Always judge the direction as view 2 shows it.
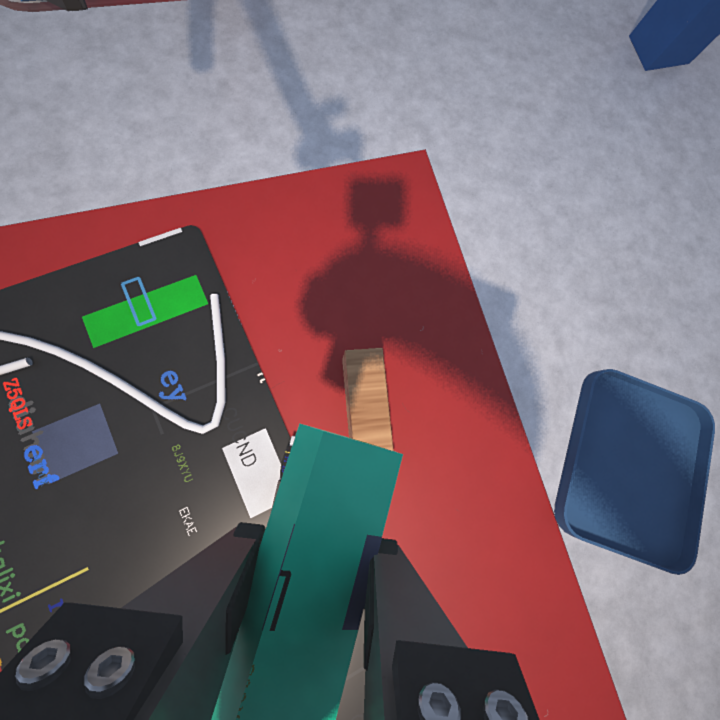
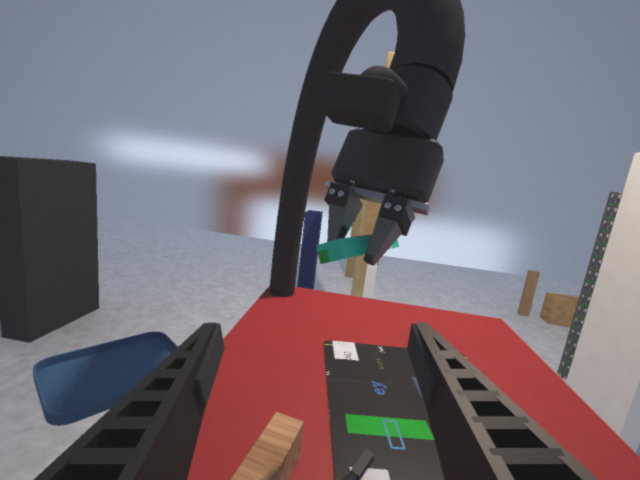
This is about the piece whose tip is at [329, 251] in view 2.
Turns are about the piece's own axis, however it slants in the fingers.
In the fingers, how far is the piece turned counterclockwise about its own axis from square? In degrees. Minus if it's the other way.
30
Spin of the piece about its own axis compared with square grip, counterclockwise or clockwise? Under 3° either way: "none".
Counterclockwise
